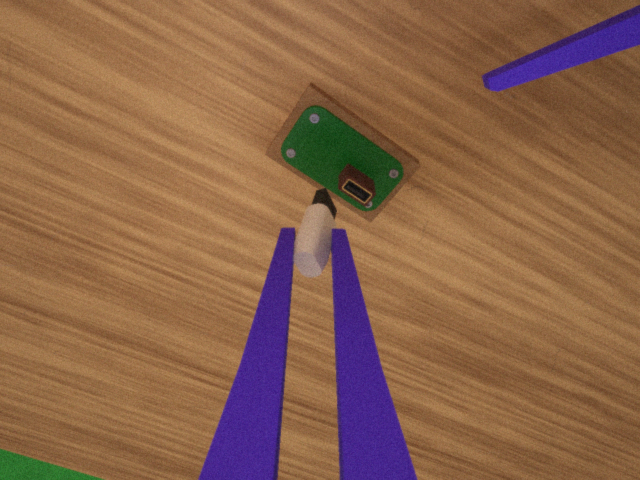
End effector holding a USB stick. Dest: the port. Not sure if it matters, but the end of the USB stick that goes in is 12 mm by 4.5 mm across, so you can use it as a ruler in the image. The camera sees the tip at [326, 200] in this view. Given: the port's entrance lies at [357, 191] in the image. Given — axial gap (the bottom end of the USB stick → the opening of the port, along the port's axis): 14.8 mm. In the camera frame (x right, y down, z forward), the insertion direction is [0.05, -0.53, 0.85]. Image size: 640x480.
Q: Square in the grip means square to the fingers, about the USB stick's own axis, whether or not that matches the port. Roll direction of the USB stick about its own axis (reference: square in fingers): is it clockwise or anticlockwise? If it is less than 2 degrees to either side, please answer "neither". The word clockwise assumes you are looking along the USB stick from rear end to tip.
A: Anticlockwise

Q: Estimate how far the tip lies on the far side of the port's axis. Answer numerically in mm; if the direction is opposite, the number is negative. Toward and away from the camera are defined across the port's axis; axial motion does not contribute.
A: -2.8

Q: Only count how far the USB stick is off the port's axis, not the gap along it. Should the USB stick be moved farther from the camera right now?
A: Yes

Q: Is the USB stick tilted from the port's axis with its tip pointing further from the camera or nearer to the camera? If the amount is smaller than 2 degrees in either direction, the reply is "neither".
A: Nearer

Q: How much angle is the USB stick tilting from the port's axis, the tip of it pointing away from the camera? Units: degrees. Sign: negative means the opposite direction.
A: -9

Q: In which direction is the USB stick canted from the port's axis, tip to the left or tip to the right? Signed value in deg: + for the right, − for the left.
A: 8

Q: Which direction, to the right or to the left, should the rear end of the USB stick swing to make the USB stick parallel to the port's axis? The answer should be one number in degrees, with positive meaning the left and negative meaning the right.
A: -8

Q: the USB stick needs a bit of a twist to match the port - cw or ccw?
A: ccw

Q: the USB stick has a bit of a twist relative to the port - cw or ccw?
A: cw
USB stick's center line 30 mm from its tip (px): [312, 248]
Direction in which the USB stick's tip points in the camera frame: [0.19, -0.64, 0.74]
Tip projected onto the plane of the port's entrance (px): [328, 185]
